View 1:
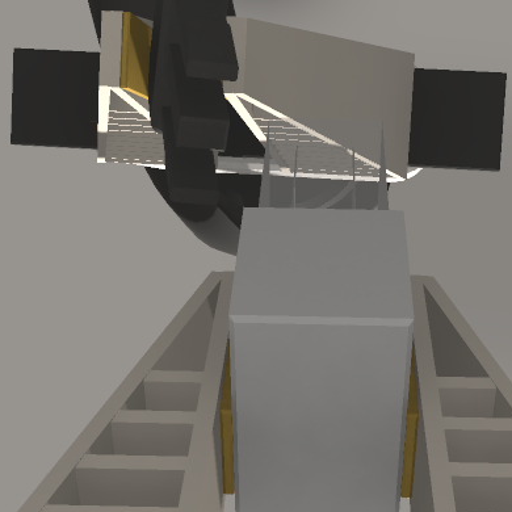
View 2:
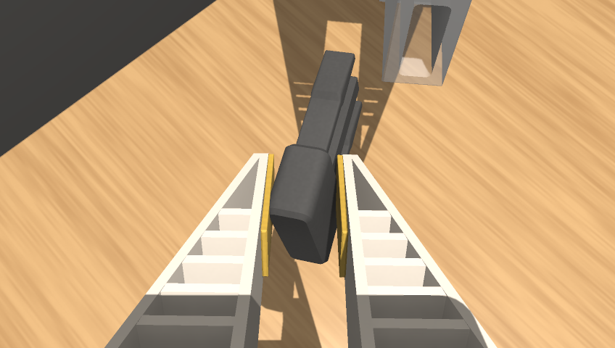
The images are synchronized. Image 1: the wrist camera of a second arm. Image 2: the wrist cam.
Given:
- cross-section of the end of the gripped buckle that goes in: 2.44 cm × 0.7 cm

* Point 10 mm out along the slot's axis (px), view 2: (422, 79)
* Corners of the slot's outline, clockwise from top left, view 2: (414, 3), (452, 6), (430, 77), (397, 75)
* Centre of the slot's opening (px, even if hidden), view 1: (323, 222)
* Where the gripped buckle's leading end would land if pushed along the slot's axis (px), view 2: (345, 68)
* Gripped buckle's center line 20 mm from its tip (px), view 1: (192, 75)

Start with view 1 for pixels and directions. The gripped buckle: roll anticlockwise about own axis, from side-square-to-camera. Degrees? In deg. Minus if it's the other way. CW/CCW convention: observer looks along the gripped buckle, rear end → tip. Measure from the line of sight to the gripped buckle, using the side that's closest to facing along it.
16

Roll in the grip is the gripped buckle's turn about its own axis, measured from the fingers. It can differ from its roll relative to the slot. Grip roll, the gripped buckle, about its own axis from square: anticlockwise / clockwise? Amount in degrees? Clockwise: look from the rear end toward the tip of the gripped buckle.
Anticlockwise, 10 deg
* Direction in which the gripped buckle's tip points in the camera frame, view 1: [0.16, 0.59, -0.79]
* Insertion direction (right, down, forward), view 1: [-0.01, 0.57, -0.82]
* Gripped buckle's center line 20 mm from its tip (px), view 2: (324, 150)
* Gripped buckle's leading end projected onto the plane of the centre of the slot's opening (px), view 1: (200, 147)

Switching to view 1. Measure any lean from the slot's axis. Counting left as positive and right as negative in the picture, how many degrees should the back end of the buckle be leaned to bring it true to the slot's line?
-10°

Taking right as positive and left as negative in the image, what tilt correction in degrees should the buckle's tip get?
-10°
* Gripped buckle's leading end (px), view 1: (203, 135)
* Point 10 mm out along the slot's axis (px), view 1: (324, 189)
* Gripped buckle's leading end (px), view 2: (344, 79)

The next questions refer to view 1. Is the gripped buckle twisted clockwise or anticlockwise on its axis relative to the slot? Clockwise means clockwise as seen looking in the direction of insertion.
Anticlockwise

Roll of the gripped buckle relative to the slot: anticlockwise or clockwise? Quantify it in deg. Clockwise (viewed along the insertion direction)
Anticlockwise, 10 deg

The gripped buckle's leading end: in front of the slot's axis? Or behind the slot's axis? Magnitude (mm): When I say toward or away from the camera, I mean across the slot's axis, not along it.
In front, 10 mm
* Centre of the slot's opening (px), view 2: (423, 43)

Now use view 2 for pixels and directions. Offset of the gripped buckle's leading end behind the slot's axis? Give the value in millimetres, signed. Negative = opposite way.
10
